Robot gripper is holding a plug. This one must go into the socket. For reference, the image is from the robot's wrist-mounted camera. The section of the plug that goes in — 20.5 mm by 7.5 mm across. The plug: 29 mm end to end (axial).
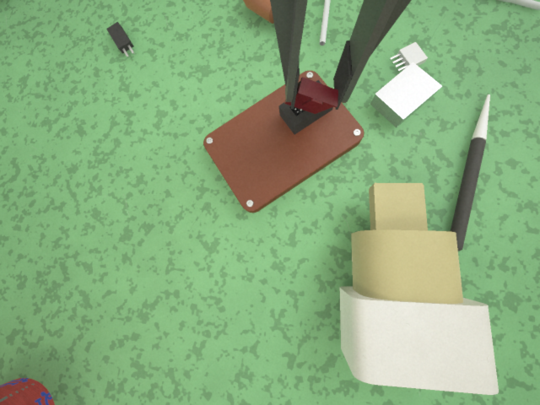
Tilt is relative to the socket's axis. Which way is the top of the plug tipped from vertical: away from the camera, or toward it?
toward
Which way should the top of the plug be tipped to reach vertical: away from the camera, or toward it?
away
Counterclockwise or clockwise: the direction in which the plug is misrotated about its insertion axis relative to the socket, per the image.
clockwise
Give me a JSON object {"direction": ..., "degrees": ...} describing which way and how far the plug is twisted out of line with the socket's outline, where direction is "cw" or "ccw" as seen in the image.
{"direction": "cw", "degrees": 48}
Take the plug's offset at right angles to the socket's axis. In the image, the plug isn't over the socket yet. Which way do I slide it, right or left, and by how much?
Right, 3 mm
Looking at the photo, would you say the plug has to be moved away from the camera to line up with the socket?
Yes
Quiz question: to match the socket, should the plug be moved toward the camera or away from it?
Away from it
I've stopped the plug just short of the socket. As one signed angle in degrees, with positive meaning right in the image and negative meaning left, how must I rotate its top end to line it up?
-19°
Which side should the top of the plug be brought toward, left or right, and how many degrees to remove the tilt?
Left, 19°
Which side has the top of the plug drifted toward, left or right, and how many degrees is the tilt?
Right, 19°
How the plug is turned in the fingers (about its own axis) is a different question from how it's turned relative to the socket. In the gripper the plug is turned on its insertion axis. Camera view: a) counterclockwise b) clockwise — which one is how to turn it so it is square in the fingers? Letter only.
a
